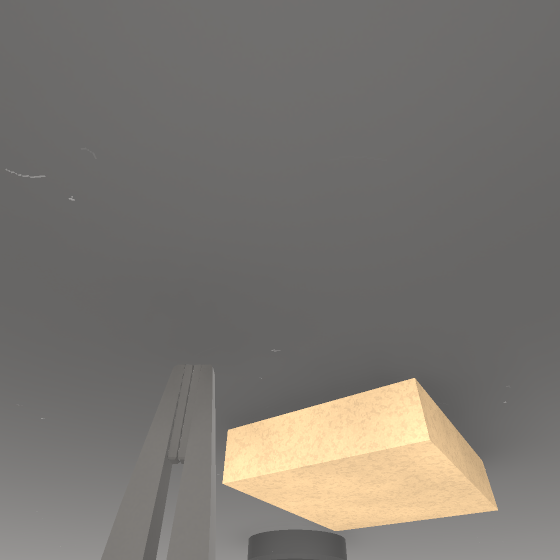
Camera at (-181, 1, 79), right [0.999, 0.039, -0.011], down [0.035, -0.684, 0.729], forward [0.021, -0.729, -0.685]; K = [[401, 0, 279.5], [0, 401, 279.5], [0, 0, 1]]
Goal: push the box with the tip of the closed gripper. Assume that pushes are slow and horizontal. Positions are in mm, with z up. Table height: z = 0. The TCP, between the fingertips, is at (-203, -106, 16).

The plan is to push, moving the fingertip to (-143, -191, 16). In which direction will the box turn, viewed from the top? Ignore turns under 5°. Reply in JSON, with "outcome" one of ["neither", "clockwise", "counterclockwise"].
{"outcome": "neither"}

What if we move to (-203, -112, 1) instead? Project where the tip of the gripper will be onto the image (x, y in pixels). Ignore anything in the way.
(204, 339)
